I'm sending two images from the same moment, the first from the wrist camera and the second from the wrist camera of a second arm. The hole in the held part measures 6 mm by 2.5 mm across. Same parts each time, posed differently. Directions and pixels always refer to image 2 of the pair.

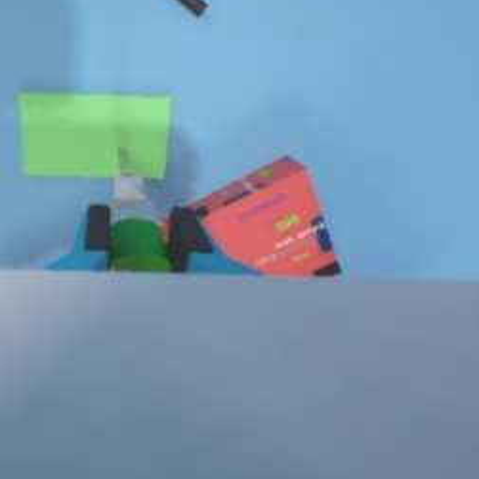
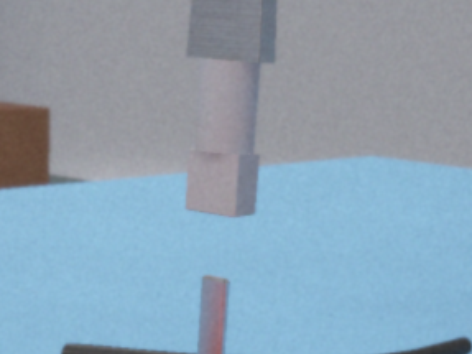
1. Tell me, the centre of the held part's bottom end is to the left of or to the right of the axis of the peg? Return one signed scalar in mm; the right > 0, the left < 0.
0.0

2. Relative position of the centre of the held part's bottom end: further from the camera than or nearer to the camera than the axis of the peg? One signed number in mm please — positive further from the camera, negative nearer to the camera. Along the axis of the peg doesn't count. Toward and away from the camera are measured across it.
0.0

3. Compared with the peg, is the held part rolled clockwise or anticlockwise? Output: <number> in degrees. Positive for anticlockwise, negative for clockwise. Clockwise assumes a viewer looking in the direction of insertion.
0

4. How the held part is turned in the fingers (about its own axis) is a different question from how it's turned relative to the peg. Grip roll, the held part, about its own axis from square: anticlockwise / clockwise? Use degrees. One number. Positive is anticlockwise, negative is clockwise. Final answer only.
0
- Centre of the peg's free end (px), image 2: (215, 277)
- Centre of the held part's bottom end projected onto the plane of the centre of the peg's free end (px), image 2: (215, 277)

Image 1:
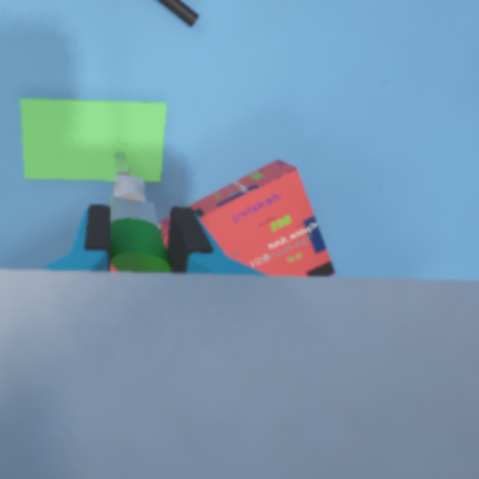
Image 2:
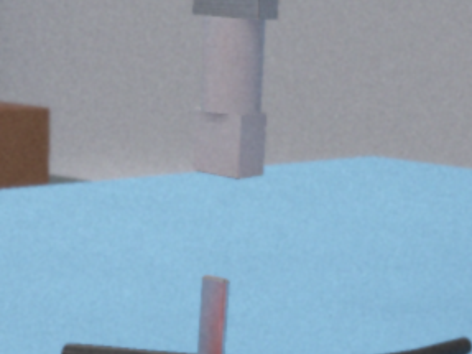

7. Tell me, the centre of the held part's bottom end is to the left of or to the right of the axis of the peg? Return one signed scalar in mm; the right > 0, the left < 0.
0.9

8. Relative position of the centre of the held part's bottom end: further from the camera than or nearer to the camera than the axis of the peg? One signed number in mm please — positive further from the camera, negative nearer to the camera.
-0.9

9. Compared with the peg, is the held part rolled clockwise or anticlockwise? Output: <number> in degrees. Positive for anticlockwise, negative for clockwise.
-9

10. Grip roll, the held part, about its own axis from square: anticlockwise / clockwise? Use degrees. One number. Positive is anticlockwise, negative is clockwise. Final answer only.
-9
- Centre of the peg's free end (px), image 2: (215, 277)
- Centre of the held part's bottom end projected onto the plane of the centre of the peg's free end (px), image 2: (221, 278)

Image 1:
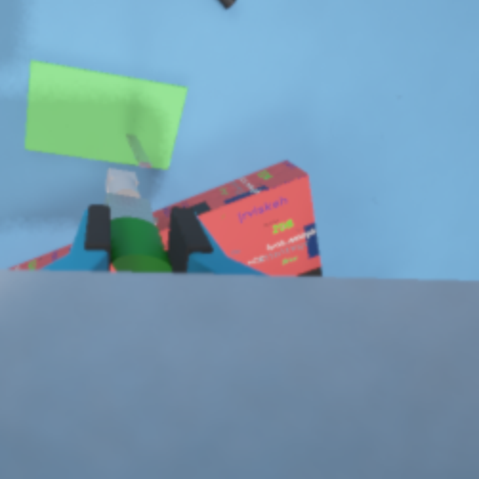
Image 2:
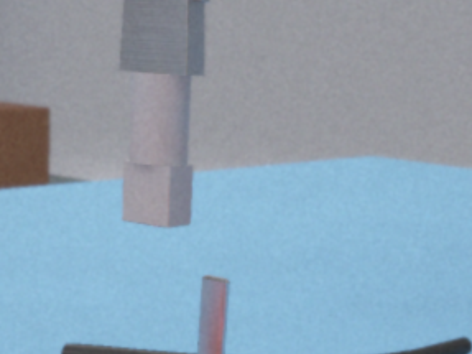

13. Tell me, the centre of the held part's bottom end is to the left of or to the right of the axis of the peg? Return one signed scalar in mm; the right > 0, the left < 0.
-10.9

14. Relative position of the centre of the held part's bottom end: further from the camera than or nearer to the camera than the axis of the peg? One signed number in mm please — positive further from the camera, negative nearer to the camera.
2.4

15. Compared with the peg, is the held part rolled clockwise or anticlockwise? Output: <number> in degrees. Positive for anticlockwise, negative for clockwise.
-2

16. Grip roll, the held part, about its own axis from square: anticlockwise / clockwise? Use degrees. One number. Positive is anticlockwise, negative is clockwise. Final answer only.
-9
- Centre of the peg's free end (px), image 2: (215, 277)
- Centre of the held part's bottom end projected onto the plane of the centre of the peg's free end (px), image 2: (154, 270)

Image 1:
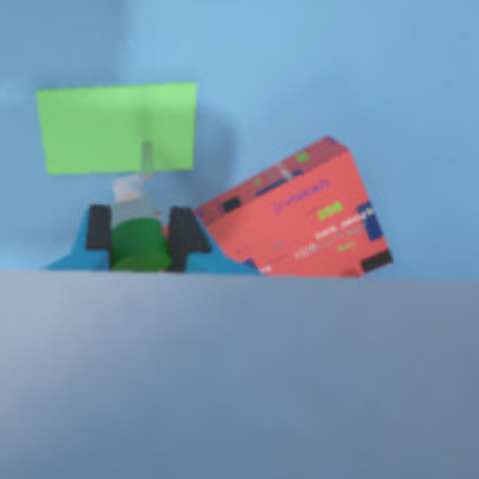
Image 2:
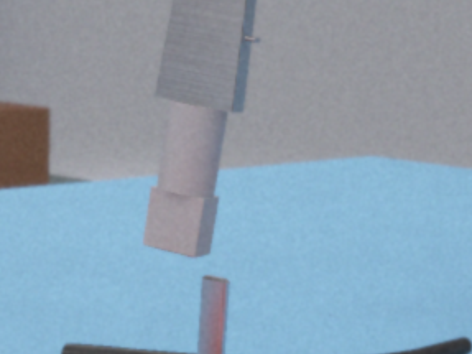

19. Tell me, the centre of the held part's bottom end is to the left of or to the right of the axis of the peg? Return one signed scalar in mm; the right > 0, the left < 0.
-7.2

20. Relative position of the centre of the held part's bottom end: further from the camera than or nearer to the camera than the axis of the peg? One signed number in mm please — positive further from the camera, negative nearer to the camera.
2.7

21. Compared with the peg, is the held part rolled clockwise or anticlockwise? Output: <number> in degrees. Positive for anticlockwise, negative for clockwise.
11

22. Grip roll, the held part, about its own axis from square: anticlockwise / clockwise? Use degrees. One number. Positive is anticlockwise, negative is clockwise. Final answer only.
16
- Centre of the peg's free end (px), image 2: (215, 277)
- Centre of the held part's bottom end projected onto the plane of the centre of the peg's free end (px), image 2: (175, 271)

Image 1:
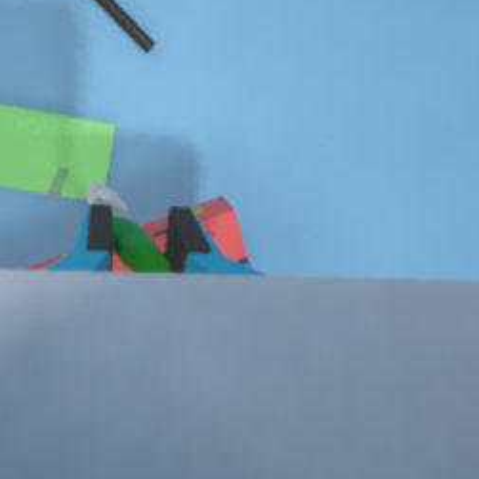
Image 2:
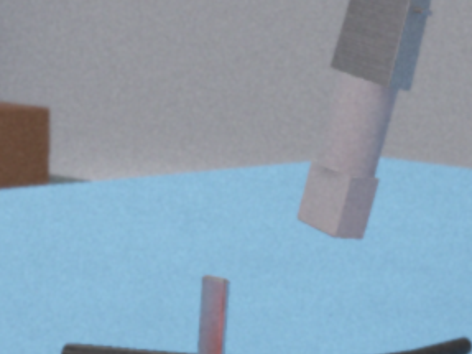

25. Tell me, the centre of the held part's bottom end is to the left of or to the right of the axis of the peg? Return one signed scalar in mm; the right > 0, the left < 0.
18.8

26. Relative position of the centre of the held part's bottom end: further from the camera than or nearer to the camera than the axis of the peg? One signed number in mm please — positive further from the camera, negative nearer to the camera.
-4.6

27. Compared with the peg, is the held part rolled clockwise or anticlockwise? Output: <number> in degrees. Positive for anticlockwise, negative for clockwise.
-20

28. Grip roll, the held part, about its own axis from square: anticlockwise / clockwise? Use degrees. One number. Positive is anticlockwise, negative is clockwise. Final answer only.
-28
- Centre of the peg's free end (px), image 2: (215, 277)
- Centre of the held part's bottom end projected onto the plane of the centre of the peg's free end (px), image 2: (323, 290)
